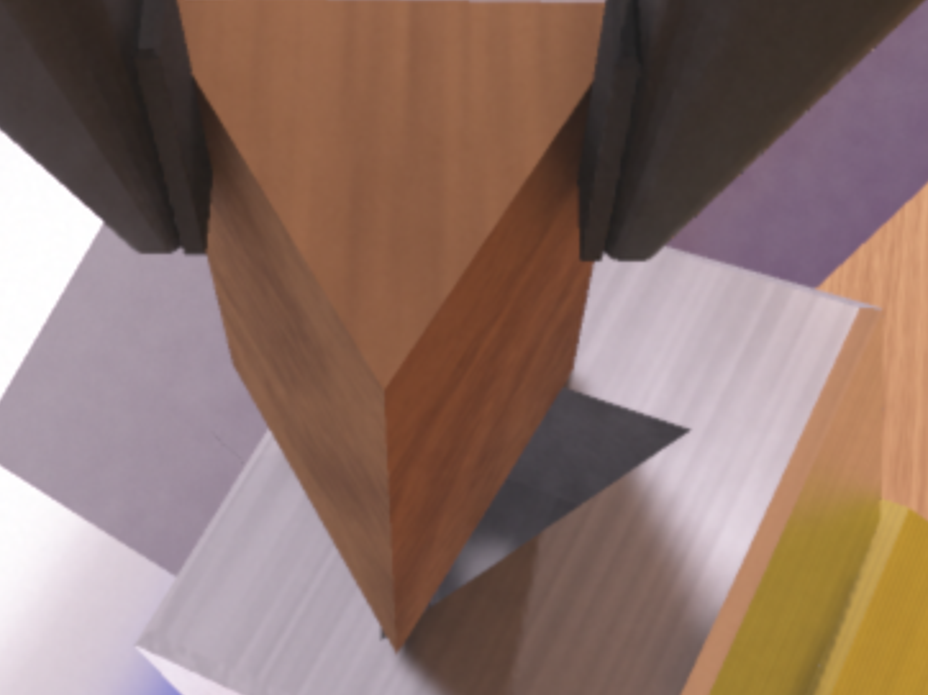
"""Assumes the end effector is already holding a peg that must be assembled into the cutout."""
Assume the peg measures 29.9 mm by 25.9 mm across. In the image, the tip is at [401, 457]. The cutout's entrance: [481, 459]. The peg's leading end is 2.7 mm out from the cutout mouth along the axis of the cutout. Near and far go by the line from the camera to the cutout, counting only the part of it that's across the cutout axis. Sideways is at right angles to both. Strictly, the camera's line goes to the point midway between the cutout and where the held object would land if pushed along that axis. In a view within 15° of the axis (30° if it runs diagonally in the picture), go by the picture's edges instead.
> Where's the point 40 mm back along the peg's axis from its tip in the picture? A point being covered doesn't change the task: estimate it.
[394, 209]
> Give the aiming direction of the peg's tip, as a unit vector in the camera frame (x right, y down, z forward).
[-0.02, 0.43, 0.90]
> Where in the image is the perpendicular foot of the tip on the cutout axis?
[474, 444]
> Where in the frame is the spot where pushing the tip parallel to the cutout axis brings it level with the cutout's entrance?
[408, 472]
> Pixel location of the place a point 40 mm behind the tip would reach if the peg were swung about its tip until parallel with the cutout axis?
[253, 159]
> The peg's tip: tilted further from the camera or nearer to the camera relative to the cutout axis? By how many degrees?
Further, 11 degrees
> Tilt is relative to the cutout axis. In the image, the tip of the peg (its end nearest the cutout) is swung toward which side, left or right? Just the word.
left
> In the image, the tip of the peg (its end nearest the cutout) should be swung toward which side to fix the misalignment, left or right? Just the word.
right
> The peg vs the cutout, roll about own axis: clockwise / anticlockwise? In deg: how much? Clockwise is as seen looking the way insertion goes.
Anticlockwise, 27 degrees
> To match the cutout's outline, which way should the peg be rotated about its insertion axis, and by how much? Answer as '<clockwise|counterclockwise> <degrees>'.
clockwise 27
